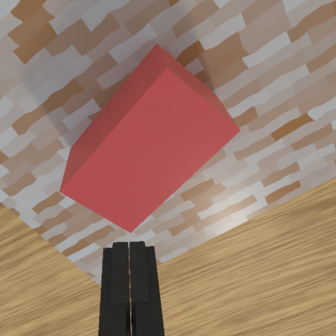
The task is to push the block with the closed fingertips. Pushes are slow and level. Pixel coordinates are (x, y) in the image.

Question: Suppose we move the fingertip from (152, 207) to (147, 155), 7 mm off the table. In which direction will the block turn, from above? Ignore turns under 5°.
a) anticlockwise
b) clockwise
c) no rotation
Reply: b
